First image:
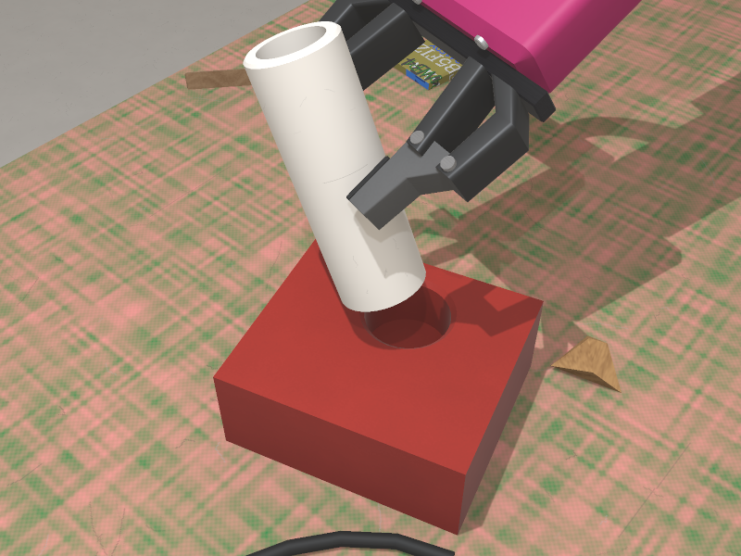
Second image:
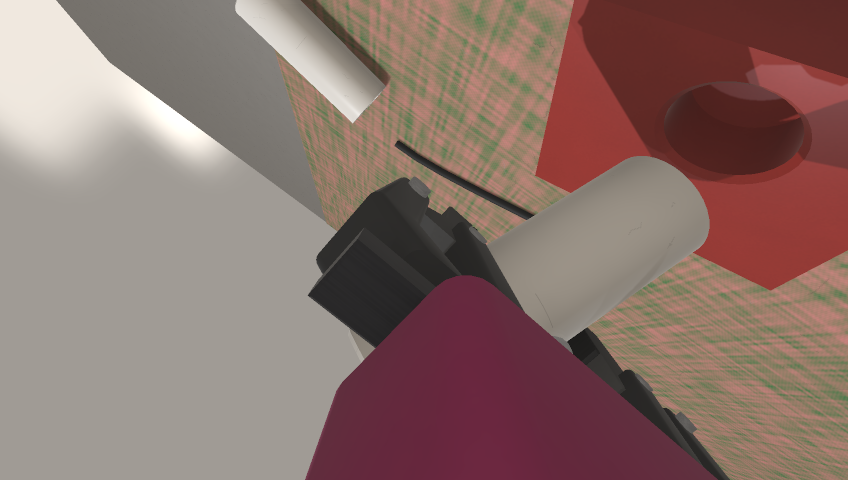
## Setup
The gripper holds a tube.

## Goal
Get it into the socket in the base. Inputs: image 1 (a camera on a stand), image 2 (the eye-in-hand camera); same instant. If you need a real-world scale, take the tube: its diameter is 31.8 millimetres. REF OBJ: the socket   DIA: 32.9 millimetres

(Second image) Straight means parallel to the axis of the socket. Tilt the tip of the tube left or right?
Left

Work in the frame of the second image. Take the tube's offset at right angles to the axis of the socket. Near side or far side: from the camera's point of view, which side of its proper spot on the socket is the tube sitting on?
Far side

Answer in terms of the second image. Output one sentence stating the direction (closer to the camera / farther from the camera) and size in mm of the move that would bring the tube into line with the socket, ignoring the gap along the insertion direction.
Move it 10 mm closer to the camera.

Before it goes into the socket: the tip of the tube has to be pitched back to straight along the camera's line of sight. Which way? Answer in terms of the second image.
Toward the lens

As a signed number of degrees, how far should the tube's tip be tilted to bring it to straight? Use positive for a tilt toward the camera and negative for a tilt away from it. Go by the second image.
+6.4°
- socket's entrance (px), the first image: (407, 311)
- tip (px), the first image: (382, 283)
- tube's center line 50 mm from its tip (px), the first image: (336, 161)
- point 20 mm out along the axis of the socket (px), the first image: (409, 274)
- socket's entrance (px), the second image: (724, 137)
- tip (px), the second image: (655, 206)
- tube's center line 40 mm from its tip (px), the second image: (546, 278)
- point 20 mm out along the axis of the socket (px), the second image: (696, 190)
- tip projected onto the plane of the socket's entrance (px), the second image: (686, 151)
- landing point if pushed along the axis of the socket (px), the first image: (382, 325)

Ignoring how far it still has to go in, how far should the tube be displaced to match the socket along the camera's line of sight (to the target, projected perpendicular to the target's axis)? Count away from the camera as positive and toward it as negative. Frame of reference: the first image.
+7 mm

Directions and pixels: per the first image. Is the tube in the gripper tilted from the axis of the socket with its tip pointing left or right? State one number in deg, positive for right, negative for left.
+18.5

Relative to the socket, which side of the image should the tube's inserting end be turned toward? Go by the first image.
Left
